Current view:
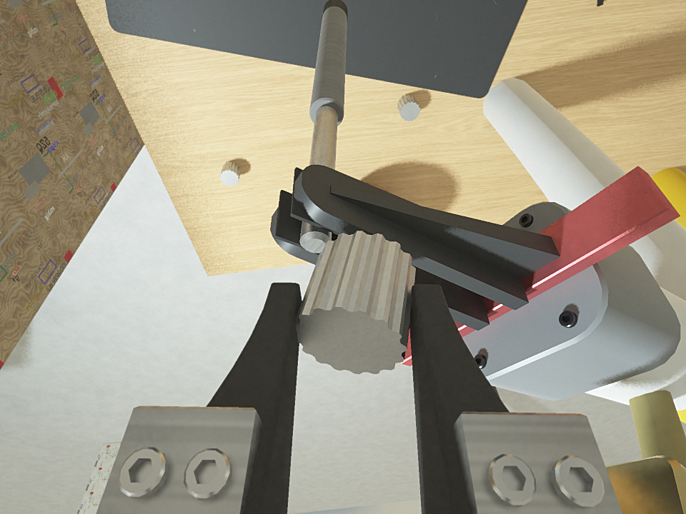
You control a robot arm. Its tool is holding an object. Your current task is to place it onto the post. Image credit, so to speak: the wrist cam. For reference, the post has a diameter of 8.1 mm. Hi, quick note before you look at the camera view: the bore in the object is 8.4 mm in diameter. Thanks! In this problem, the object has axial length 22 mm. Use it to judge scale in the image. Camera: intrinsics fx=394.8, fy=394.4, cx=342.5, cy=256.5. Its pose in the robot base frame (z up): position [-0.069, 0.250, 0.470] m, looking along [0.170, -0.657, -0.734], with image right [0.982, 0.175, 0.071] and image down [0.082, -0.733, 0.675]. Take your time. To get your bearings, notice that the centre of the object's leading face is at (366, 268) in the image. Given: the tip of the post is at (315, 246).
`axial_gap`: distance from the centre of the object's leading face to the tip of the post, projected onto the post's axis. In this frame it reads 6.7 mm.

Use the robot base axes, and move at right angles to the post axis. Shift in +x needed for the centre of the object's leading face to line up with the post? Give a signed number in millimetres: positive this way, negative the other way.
-13
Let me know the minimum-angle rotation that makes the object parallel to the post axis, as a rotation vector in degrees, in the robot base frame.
[3, 12, 2]
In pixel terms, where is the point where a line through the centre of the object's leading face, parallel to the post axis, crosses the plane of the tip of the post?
(365, 247)
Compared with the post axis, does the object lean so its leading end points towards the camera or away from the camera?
Away
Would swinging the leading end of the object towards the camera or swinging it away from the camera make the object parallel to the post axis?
Towards
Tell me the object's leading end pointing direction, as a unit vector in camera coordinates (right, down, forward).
[0.21, -0.69, 0.69]
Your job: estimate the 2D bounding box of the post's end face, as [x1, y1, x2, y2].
[304, 238, 326, 253]
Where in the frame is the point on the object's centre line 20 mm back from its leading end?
(350, 336)
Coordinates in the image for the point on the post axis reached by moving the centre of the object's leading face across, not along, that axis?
(313, 266)
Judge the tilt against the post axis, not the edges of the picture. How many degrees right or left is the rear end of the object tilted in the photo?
11.1° left.
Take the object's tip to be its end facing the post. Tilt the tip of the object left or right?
Left
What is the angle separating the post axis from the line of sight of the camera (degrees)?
48.8°
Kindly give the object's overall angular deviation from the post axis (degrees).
12.1°
